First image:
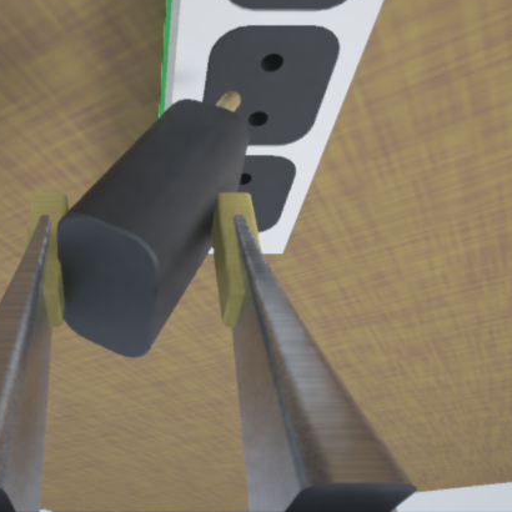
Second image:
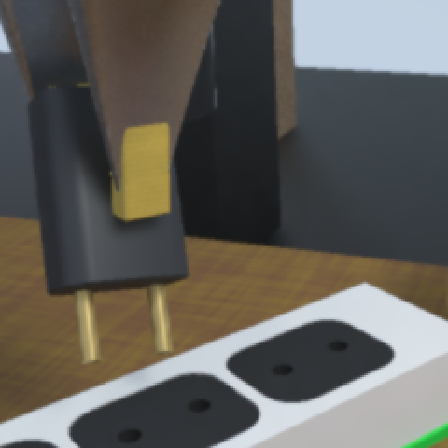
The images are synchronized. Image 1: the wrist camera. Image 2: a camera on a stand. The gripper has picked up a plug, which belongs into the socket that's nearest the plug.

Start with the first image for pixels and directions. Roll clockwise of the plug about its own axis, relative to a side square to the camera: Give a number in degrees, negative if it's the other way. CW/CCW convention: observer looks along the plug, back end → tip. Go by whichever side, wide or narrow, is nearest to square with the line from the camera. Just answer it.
-23

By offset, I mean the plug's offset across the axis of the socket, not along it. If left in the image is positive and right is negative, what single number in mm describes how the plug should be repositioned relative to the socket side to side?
-11.4 mm

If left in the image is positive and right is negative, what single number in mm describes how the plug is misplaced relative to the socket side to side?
+11.4 mm

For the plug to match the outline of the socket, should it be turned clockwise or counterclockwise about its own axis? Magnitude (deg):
0°

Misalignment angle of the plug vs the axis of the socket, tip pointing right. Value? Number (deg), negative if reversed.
+22

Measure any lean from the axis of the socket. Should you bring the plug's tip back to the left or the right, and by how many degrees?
The left, 22°

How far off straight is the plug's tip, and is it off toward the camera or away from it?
21°, away from the camera

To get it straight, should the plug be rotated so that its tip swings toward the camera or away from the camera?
Toward the camera
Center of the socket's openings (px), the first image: (264, 92)
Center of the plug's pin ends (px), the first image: (226, 131)
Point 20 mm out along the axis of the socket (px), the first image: (276, 145)
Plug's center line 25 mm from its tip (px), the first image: (188, 181)
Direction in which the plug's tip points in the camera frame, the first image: [0.46, -0.57, 0.68]
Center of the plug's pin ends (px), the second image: (128, 358)
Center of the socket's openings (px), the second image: (165, 420)
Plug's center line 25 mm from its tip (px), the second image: (116, 255)
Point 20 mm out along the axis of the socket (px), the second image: (158, 345)
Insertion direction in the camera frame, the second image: [0.02, 0.93, 0.36]
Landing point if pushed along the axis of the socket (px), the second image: (133, 404)
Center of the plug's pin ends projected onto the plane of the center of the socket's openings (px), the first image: (221, 98)

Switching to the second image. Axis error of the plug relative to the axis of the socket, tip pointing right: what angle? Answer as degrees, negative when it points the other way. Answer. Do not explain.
+1

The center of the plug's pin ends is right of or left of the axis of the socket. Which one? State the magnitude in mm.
7.0 mm left

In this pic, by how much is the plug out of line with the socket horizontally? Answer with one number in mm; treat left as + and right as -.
+7.0 mm
